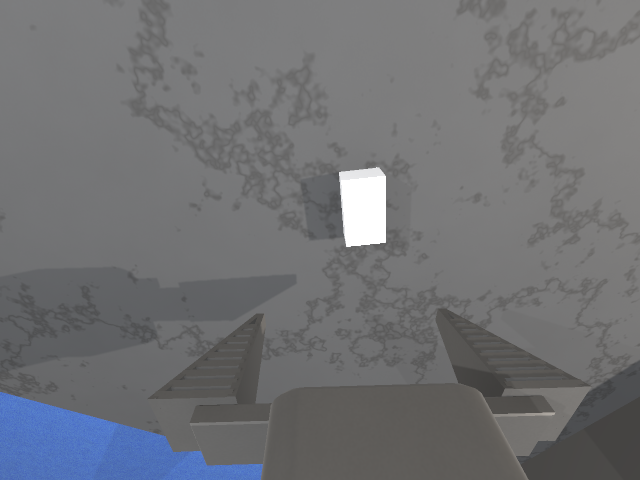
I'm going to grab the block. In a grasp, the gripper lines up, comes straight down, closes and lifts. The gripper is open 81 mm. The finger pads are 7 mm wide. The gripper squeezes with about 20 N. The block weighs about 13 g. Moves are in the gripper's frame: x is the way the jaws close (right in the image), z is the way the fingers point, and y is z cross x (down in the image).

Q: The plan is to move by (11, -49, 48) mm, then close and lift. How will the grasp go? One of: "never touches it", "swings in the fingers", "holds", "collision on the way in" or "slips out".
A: holds

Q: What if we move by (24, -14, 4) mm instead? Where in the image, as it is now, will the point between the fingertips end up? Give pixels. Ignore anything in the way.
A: (402, 286)

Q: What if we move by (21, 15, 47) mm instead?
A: (374, 281)

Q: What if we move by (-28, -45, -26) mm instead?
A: (275, 271)

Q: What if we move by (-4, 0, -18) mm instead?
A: (347, 348)
